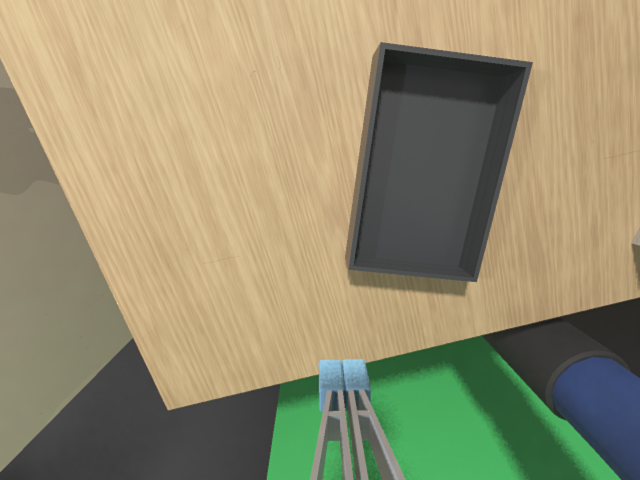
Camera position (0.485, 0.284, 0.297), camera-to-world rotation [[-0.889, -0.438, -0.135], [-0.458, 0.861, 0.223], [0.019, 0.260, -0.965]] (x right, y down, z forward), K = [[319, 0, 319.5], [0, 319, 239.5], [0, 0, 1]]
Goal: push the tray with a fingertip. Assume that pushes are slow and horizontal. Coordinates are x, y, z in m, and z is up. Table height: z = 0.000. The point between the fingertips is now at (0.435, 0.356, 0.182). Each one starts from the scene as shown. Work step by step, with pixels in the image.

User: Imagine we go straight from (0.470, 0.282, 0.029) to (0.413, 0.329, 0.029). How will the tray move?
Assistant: Center of mass: (423, 172)
Path: (331, 161) to (362, 240)
Looking along the push, its line passes 0.073 m right of the center of mass.
Pushing on the right turns it counterclockwise.
Answer: It slides, and turns counterclockwise by about 10° (seen from above).

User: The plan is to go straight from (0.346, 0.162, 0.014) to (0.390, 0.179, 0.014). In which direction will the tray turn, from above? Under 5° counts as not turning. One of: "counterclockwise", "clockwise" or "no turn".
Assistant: Center of mass: (423, 172)
Path: (529, 98) to (474, 91)
Looking along the push, its line passes 0.069 m right of the center of mass.
Pushing on the right turns it counterclockwise.
Answer: counterclockwise

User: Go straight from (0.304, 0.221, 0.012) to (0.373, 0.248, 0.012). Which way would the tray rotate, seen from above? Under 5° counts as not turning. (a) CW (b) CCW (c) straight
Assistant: Center of mass: (423, 172)
Path: (525, 185) to (444, 176)
Looking along the push, its line passes 0.002 m left of the center of mass.
That leaves almost no lever to turn it.
Answer: c

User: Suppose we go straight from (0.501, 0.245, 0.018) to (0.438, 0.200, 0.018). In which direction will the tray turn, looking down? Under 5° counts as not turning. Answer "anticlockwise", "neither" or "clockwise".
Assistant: Center of mass: (423, 172)
Path: (317, 101) to (411, 86)
Looking along the push, its line passes 0.070 m left of the center of mass.
Pushing on the left turns it clockwise.
Answer: clockwise
